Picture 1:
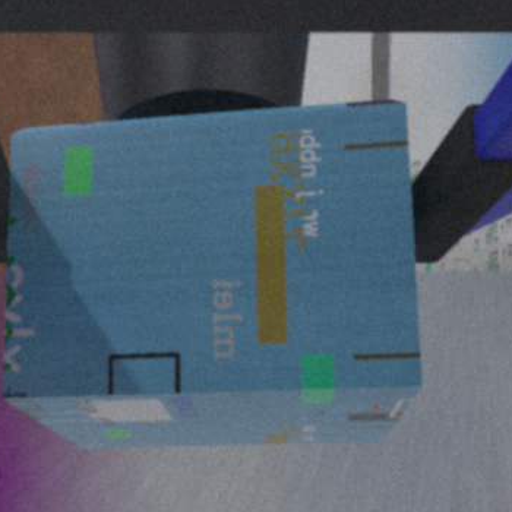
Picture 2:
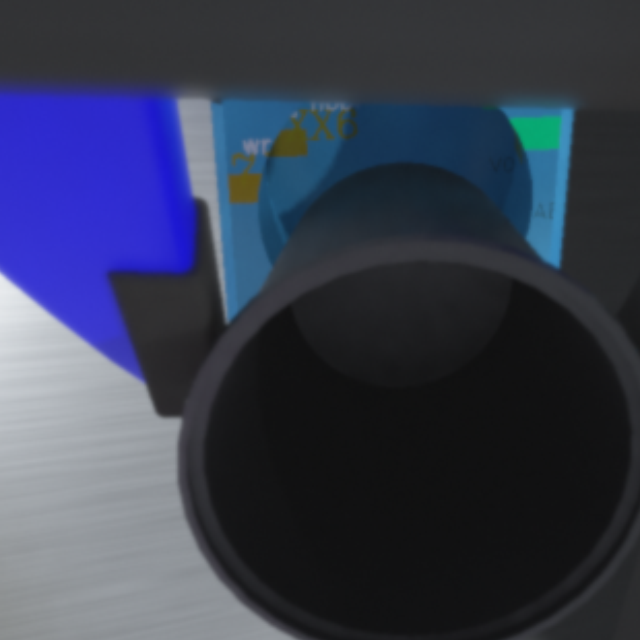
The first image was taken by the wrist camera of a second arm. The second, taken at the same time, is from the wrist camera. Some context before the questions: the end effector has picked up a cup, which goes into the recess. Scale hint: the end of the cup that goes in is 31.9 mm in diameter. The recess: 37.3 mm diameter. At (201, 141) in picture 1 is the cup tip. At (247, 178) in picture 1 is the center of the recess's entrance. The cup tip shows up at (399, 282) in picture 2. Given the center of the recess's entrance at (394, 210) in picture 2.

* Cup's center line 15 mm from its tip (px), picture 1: (200, 60)
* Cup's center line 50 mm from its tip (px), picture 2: (415, 466)
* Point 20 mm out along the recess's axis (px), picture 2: (399, 264)
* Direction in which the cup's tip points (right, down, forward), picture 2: [0.04, -0.60, 0.80]
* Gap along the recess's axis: 7 mm
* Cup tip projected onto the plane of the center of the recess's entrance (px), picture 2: (397, 264)
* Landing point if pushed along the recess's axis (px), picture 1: (201, 180)

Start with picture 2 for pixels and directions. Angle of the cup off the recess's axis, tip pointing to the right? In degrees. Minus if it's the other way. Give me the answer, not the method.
0

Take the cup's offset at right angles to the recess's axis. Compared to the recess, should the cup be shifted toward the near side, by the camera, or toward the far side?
Toward the near side, 8 mm.

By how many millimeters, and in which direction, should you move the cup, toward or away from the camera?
8 mm toward the camera
